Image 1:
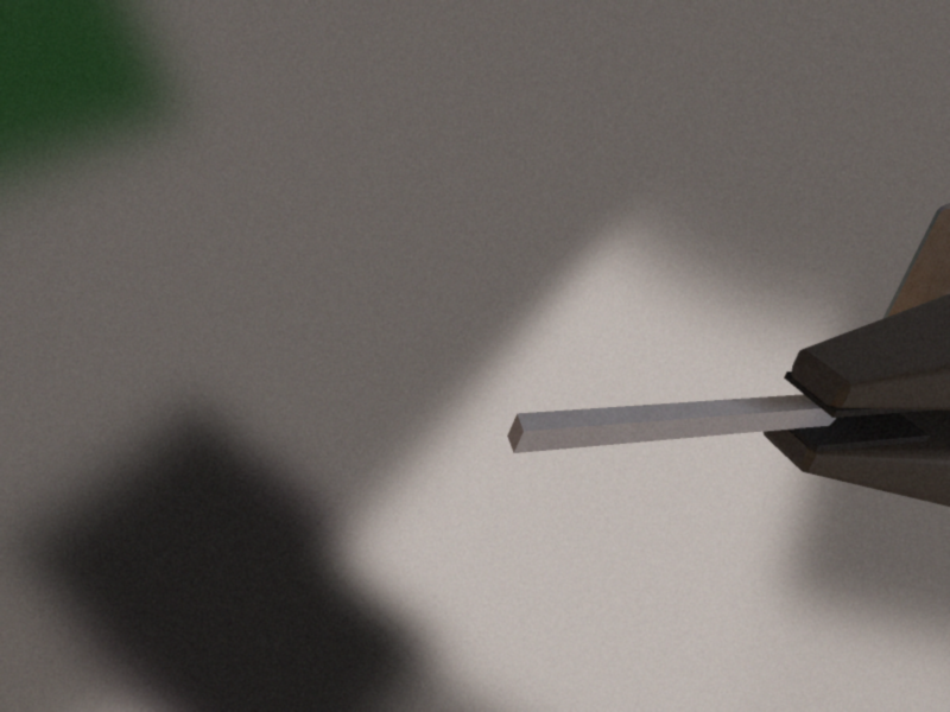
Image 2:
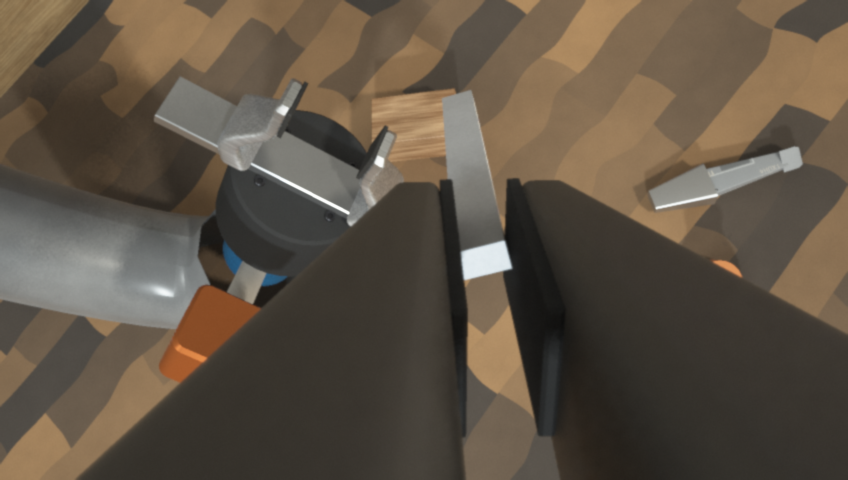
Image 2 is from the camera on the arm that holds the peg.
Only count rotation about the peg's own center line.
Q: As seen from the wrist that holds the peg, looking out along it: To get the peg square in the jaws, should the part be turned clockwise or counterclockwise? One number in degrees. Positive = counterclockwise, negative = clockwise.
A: -15

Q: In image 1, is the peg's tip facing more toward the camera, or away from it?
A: toward

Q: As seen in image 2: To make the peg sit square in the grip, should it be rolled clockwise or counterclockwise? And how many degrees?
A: clockwise, 15°
